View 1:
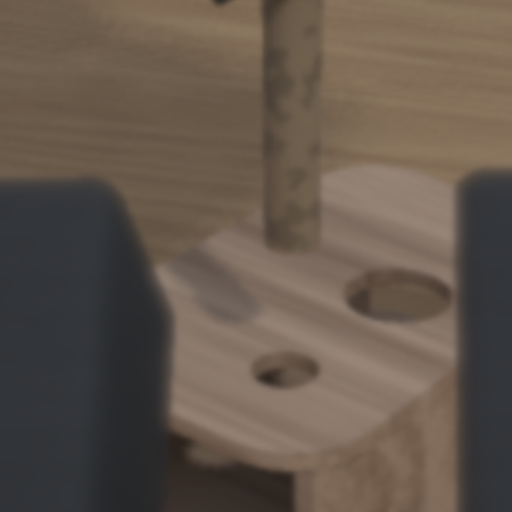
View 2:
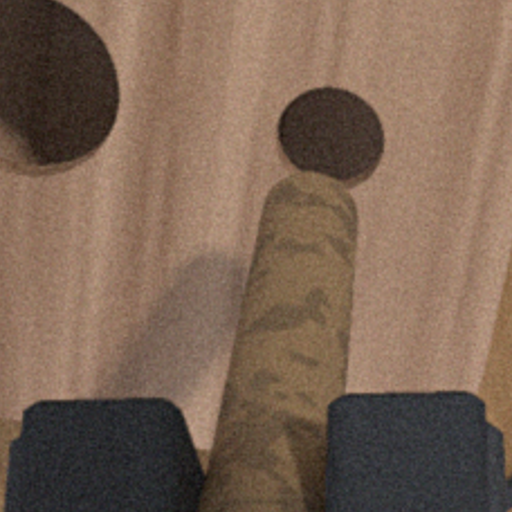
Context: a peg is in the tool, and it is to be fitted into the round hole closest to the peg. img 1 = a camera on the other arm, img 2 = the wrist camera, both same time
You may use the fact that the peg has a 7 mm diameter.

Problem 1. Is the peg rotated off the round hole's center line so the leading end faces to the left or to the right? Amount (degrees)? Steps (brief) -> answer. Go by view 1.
Leading end at [292, 241]
30 mm back along its center line: [292, 17]
If it were straight, that would be at [293, 17]
The difference has a component of 1.0 px to the left
At about 8.57 px/mm, that's 1.0 / 8.57 = 0.1 mm
Its tail end leans asin(0.1 / 30) = 0° that way
So: 0 degrees
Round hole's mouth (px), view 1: [285, 369]
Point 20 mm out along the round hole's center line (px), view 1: [285, 234]
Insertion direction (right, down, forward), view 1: [-0.07, 0.86, 0.50]
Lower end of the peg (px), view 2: [310, 218]
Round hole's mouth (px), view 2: [330, 140]
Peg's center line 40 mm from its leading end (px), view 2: [269, 504]
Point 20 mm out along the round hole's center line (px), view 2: [315, 232]
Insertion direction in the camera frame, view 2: [-0.02, -0.52, 0.85]
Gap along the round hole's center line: 19.0 mm
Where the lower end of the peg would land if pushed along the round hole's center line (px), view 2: [324, 132]
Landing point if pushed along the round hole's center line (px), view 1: [291, 369]
